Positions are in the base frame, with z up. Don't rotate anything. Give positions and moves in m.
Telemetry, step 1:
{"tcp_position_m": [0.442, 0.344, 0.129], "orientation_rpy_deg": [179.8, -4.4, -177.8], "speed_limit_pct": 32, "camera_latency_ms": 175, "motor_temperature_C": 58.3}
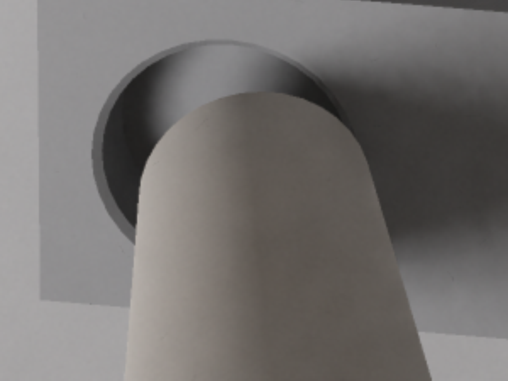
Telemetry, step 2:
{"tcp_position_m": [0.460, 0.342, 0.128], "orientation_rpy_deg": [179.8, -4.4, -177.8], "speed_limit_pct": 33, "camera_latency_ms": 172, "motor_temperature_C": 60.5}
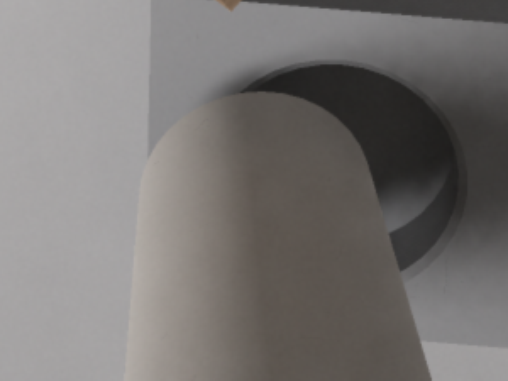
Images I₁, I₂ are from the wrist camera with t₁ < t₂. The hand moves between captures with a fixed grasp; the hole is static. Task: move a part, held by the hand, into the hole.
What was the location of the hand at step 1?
[0.442, 0.344, 0.129]
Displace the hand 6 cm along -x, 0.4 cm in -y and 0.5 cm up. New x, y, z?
[0.400, 0.338, 0.133]
